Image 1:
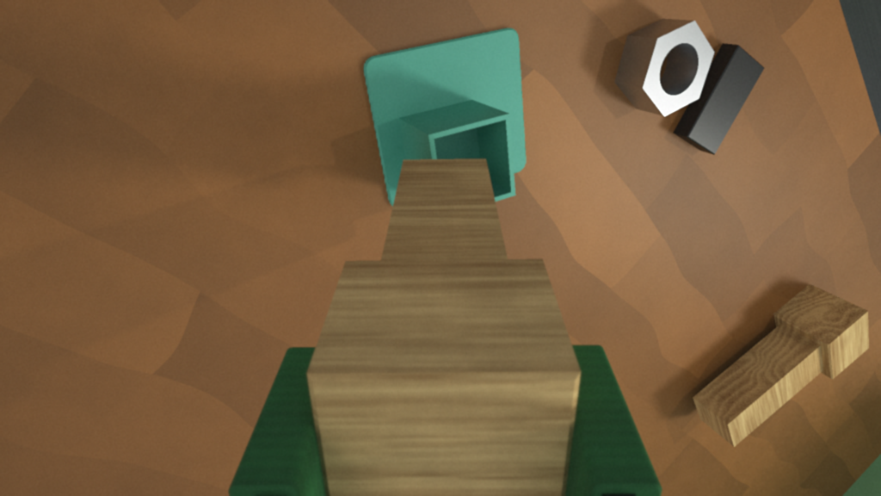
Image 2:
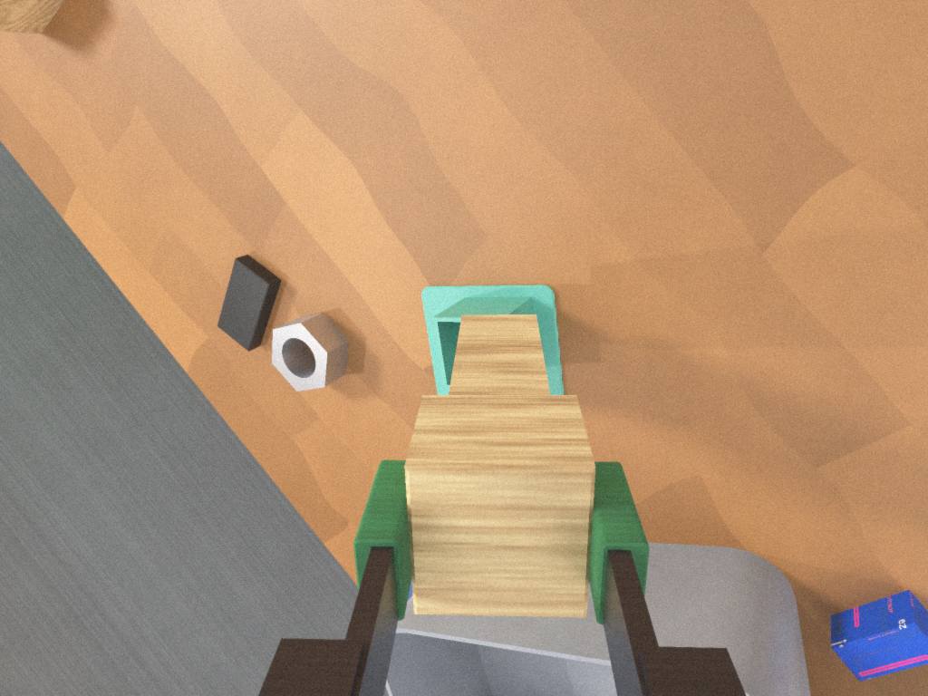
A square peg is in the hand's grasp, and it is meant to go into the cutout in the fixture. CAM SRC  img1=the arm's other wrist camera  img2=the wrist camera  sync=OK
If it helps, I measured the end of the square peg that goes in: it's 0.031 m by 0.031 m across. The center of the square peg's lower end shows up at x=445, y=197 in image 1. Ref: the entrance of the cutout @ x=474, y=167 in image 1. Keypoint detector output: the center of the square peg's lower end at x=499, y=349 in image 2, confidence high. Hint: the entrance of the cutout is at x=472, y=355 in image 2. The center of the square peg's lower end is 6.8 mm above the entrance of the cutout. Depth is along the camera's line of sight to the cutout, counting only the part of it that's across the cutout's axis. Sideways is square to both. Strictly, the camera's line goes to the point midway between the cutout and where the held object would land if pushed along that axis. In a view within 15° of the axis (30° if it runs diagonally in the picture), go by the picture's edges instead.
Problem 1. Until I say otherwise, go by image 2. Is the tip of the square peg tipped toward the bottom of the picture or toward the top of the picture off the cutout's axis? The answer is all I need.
up

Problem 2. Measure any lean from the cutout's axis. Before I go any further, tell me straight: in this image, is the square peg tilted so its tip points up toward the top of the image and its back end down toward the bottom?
Yes

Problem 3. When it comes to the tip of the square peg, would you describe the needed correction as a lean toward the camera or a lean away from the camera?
Toward

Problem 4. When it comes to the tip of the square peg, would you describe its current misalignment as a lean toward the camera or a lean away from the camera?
Away

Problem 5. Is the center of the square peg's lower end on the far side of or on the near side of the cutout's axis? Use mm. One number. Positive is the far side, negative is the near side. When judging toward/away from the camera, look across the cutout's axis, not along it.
-17.5

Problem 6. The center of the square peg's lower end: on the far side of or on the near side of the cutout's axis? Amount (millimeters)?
near side, 17.5 mm

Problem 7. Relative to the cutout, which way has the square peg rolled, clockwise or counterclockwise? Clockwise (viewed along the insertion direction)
clockwise

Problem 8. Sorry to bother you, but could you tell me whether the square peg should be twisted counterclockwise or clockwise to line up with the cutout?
Counterclockwise

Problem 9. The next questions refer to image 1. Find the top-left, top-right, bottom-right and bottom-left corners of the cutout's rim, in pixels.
x=434, y=138, x=505, y=119, x=511, y=192, x=444, y=213

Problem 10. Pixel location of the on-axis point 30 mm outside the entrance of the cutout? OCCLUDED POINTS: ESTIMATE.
x=513, y=189

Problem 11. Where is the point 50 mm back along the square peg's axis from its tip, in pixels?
x=445, y=258

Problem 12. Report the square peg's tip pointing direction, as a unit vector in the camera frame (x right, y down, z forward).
[0.01, -0.45, 0.89]

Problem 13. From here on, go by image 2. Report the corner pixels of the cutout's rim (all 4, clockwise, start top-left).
x=437, y=321, x=499, y=322, x=508, y=389, x=447, y=385

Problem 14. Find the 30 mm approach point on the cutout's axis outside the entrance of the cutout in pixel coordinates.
x=439, y=380

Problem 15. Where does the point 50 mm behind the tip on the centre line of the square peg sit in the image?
x=499, y=400

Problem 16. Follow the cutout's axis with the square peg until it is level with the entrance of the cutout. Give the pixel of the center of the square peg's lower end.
x=505, y=343

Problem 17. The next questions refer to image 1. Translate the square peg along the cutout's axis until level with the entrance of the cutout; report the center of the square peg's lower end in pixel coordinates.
x=437, y=192

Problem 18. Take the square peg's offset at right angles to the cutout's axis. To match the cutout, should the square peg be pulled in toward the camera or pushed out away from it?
Pushed out

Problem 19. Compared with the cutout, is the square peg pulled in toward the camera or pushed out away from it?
Pulled in

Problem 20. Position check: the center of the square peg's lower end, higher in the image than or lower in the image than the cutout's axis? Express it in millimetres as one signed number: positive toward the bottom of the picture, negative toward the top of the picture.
+16.5
